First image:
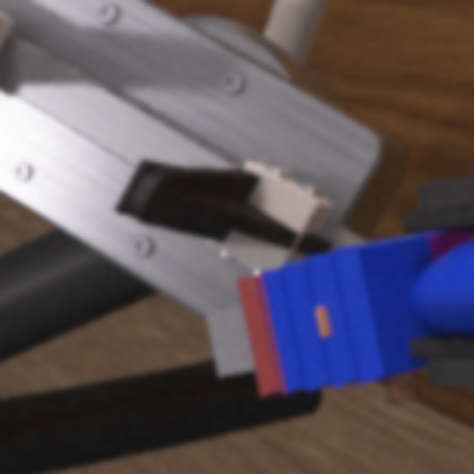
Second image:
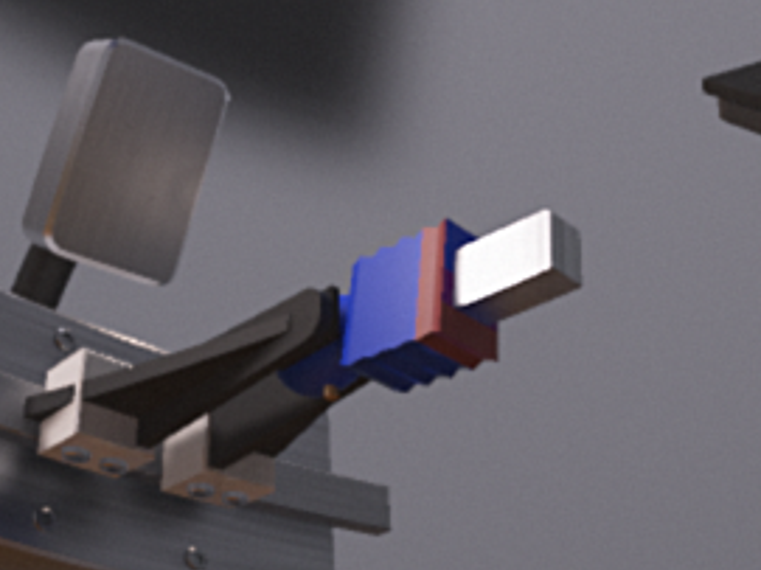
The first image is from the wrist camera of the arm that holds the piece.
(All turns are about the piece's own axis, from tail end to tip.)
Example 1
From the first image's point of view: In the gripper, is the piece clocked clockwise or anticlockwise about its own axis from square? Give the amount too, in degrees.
Anticlockwise, 6°

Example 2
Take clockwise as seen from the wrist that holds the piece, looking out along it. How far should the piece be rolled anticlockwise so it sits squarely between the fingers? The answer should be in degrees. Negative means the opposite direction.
-6

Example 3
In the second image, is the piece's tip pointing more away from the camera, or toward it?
Toward
